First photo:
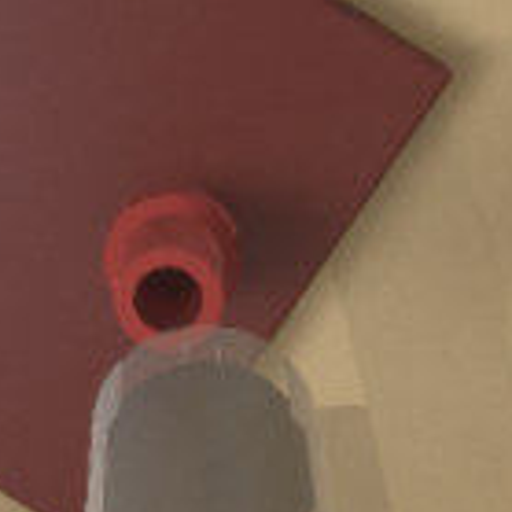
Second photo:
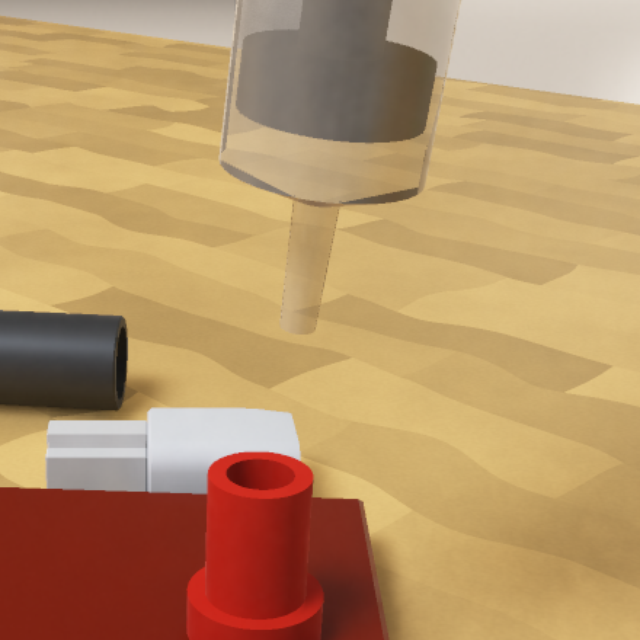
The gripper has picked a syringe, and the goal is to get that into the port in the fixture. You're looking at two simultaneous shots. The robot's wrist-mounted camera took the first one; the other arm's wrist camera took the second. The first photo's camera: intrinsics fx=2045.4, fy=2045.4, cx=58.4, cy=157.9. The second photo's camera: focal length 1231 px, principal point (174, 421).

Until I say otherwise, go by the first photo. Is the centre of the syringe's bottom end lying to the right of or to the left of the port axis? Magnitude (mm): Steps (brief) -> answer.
Tip at (201, 350), port at (168, 300)
Gap along the axis ≈ 16.4 mm
Pushed straight in, it lands at (203, 302)
Its miss has a component of 34.9 px to the right
Scale that way ≈ 9.47 px/mm
Offset = 34.9 / 9.47 = 3.7 mm
=> 3.7 mm right
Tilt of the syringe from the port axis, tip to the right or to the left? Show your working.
Tip at (201, 350)
30 mm back along its center line: (208, 498)
If it were straight, that would be at (197, 462)
The difference has a component of 13.4 px to the right
At about 11.96 px/mm, that's 13.4 / 11.96 = 1.1 mm
Its back end leans asin(1.1 / 30) = 2° that way, so its tip points to the left
=> left
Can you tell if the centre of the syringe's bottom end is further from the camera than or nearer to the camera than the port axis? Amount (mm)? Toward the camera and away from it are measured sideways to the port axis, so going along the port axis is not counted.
0.0 mm
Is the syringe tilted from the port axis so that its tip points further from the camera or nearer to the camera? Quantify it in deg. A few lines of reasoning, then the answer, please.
If it were straight, the syringe would be seen about 18° from end-on
It's seen about 24° from end-on
Its back end leans 24 - 18 = 6° further from the camera, so its tip points nearer to the camera
=> 6° nearer
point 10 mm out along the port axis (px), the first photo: (165, 328)
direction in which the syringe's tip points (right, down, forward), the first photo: [0.05, -0.32, 0.94]
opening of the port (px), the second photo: (260, 474)
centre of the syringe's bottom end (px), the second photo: (297, 327)
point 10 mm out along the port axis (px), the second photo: (264, 389)
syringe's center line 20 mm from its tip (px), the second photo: (326, 138)
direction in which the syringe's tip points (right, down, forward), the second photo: [-0.09, 0.87, 0.48]
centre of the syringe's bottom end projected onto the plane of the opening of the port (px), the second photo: (289, 467)
